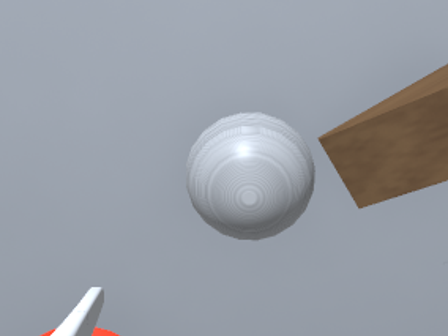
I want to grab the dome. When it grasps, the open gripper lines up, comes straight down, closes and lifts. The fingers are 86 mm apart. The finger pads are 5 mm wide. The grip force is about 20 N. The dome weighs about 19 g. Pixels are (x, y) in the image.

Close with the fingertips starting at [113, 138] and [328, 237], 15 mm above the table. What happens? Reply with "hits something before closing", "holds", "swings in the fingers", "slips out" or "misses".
slips out
